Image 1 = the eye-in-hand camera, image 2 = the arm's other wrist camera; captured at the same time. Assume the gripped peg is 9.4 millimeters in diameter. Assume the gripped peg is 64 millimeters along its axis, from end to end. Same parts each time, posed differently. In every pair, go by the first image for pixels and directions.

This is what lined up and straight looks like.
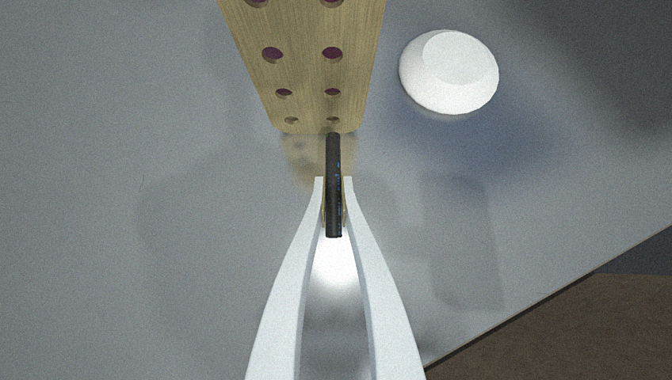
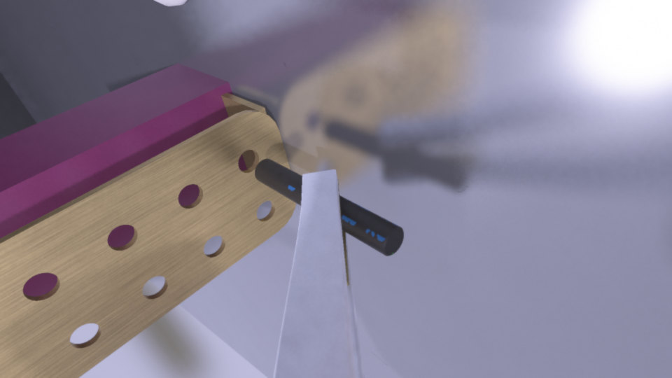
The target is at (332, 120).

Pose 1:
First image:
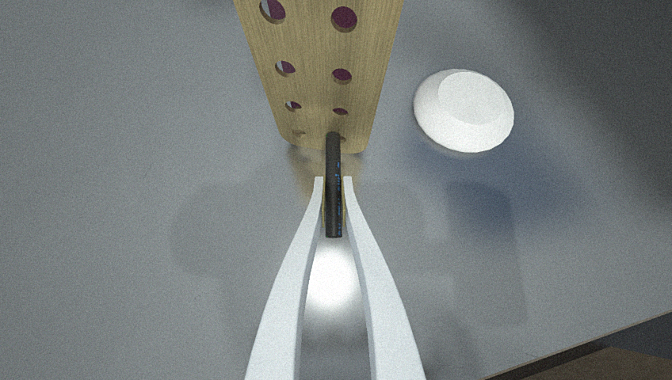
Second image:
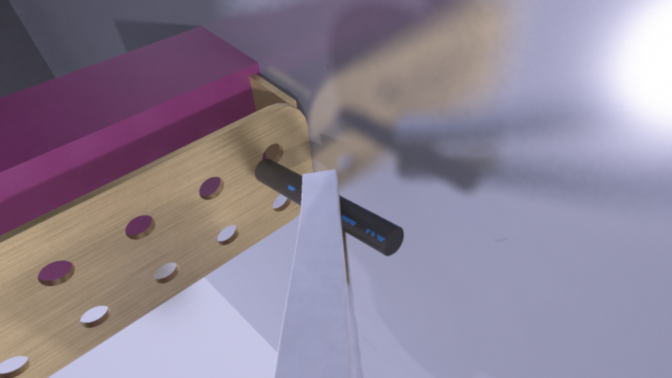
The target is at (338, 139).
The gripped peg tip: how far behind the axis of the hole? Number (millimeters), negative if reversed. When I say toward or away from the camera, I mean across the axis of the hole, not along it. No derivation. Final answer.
-5.0
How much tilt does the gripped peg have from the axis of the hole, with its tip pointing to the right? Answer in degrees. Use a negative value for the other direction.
-10
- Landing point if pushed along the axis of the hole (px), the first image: (333, 133)

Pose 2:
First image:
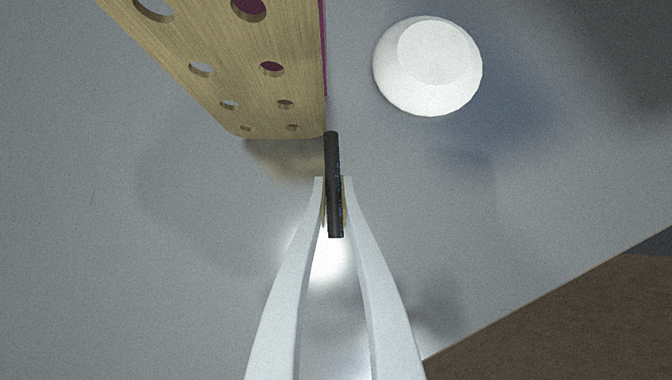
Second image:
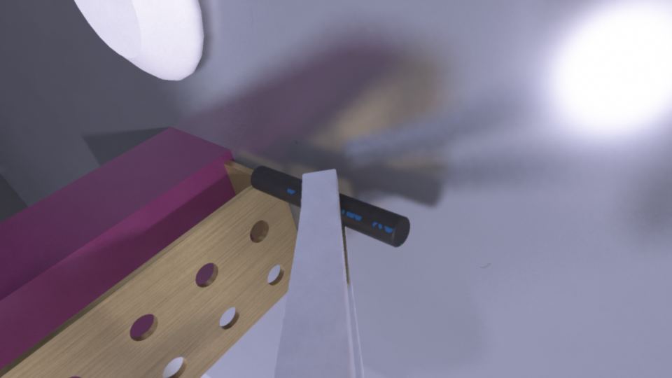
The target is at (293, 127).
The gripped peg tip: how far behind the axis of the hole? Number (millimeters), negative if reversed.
6.1
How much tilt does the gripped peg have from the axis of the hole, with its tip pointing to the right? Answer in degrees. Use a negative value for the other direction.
-2
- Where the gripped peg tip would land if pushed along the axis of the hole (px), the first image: (330, 133)

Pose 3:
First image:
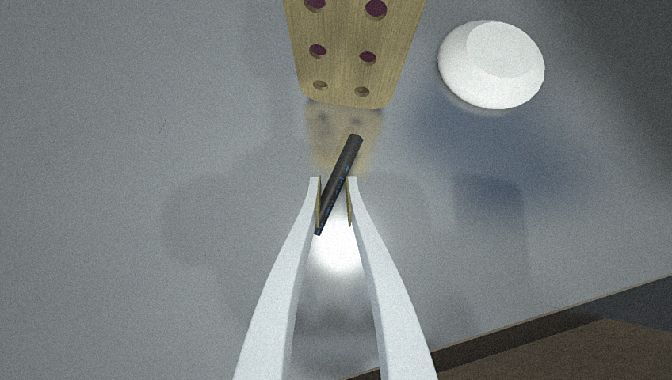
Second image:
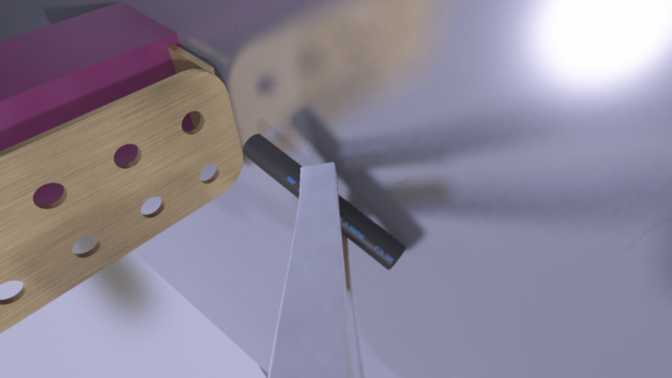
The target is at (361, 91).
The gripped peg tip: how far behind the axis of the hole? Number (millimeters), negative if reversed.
6.4
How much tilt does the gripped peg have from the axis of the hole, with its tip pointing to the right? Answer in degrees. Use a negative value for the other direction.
15
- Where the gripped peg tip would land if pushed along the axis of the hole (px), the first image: (362, 98)
